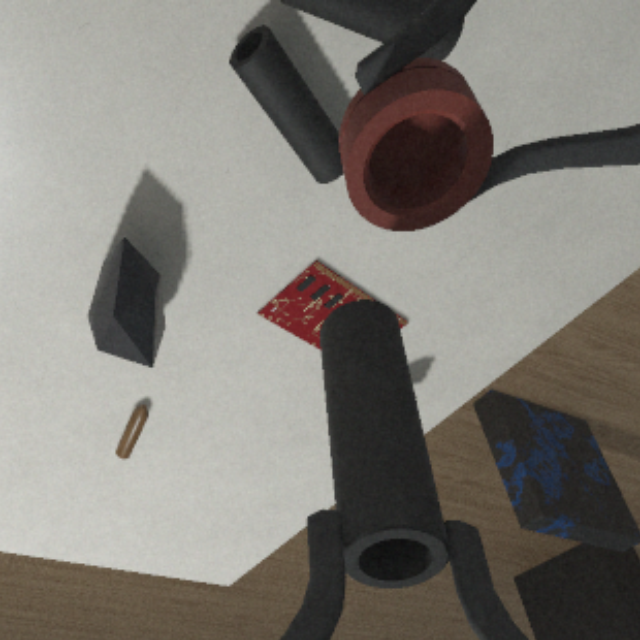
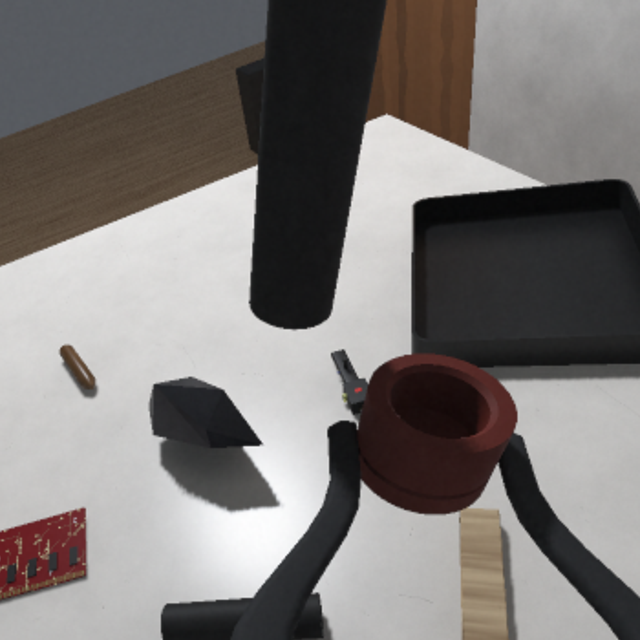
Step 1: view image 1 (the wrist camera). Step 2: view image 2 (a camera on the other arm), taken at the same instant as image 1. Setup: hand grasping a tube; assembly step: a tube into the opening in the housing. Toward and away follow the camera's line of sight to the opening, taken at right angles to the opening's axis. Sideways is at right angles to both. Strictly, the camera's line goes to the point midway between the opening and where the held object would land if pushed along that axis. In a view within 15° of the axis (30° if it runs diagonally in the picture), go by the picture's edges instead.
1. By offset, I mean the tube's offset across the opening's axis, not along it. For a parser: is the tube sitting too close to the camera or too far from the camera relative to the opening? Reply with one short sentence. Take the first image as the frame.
It is too far from the camera.
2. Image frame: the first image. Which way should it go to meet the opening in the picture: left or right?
Right
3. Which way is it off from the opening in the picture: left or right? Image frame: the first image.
Left
